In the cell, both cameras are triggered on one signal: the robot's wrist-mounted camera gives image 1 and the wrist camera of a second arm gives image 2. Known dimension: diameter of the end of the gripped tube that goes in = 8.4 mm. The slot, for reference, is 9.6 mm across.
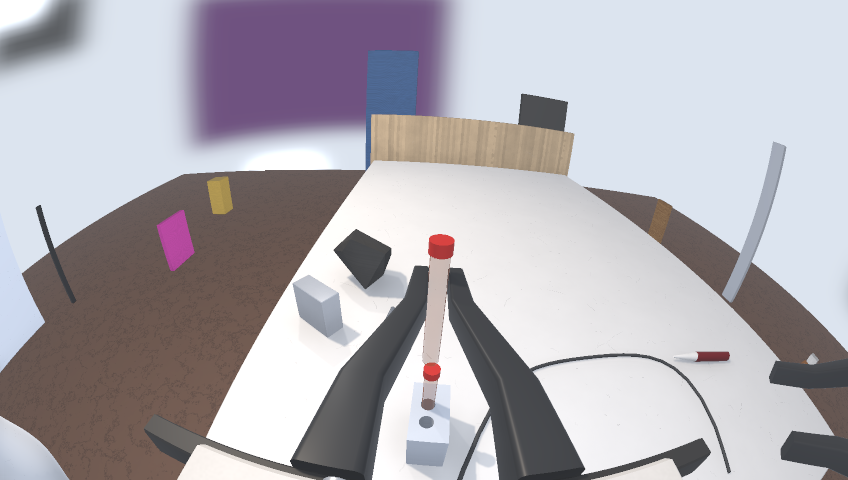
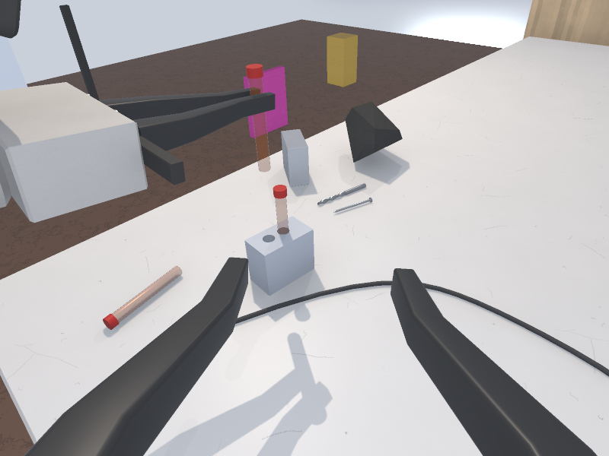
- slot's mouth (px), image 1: (426, 422)
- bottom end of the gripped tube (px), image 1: (430, 360)
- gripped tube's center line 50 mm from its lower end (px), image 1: (438, 280)
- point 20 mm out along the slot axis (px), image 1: (428, 405)
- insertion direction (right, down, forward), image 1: [-0.05, 0.90, 0.44]
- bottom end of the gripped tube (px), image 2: (264, 169)
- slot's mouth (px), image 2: (268, 238)
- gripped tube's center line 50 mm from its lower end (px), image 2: (257, 97)
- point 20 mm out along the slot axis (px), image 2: (266, 216)
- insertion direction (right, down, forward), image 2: [0.04, 0.81, 0.58]
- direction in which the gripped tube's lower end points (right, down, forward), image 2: [0.04, 0.81, 0.58]
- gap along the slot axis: 57.0 mm
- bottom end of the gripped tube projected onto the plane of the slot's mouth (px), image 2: (271, 235)
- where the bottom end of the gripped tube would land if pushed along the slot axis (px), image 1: (424, 416)
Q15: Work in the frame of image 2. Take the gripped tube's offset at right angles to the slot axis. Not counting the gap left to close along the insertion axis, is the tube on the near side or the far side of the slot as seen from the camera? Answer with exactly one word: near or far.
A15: far
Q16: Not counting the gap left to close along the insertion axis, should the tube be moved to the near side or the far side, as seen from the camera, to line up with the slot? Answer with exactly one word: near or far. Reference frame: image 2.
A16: near
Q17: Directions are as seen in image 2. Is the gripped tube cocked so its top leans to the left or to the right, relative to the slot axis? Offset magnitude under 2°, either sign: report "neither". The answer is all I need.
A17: neither
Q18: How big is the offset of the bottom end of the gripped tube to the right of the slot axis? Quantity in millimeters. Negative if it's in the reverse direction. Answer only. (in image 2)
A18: 2.3
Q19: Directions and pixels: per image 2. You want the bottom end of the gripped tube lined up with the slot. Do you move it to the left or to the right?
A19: left
